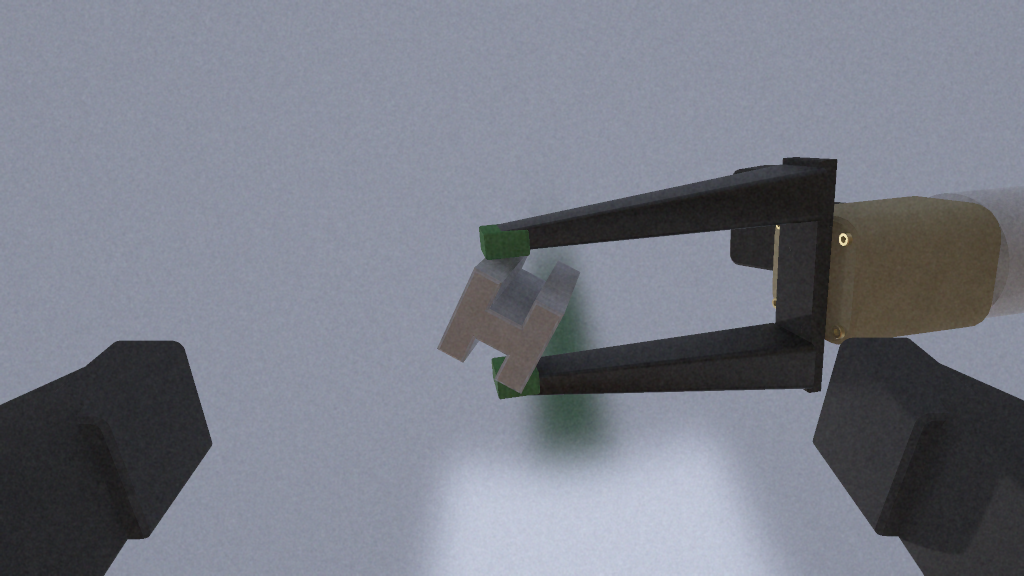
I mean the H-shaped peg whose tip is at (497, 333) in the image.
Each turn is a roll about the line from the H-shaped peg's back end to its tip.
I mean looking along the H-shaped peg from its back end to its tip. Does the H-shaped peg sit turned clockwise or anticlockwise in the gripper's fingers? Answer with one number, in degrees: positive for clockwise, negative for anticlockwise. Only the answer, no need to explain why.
-30
